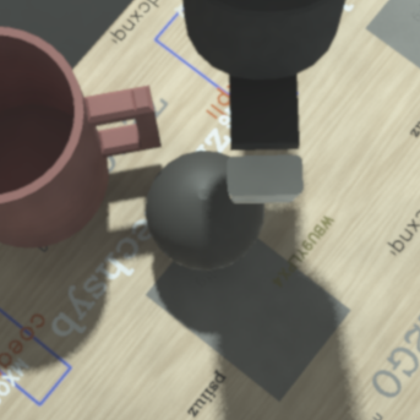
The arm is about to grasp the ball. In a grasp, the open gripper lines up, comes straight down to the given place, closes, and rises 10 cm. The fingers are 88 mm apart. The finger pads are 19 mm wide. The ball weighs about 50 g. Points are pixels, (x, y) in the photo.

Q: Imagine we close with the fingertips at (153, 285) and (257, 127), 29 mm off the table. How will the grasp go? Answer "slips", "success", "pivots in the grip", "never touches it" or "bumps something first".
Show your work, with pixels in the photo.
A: Way in: clear.
The fingers overlap it by 25 mm from their tips.
Width at the pads: 54 mm
Once gripped, the pads press on it about 10° from head-on.
Weight: about 50 g
Center of mass: (205, 210), 1 mm horizontally from the middle of where it's gripped
The pads can hold that.
Answer: success
